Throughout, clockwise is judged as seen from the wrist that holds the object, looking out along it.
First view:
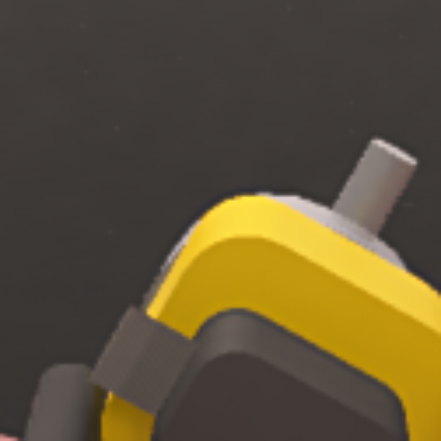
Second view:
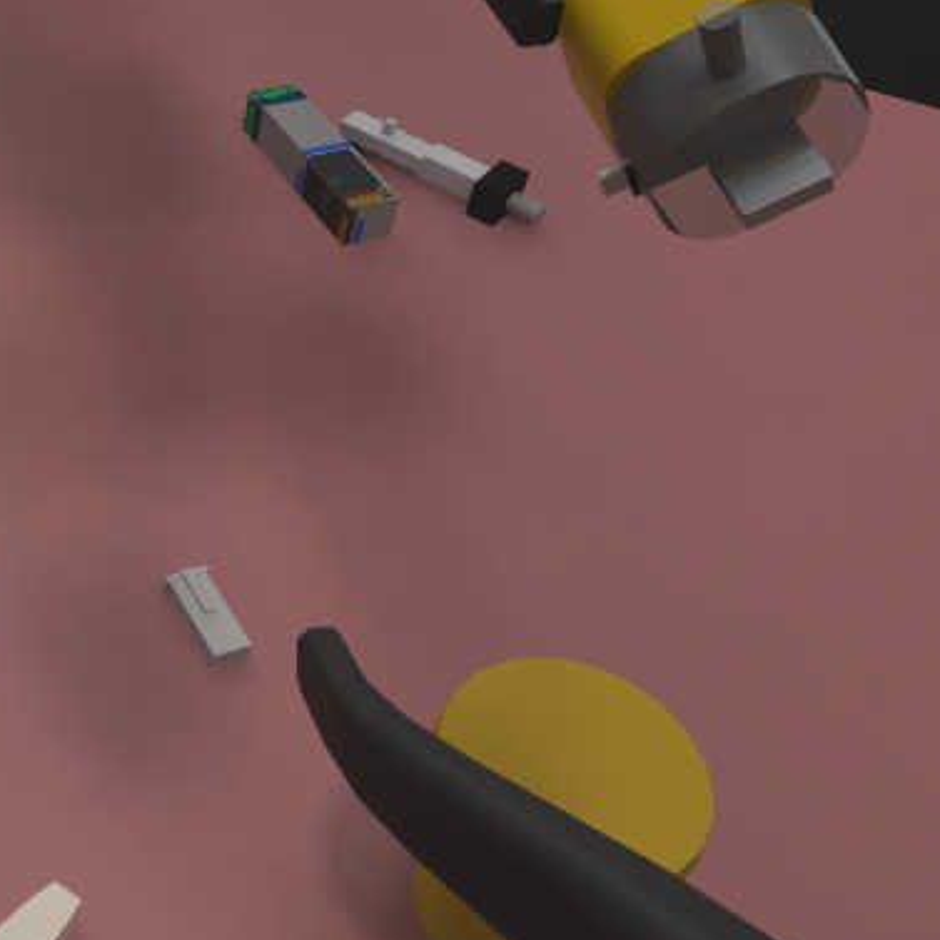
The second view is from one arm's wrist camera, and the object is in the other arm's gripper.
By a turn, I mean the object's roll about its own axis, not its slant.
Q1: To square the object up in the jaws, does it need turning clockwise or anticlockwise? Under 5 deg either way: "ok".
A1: anticlockwise
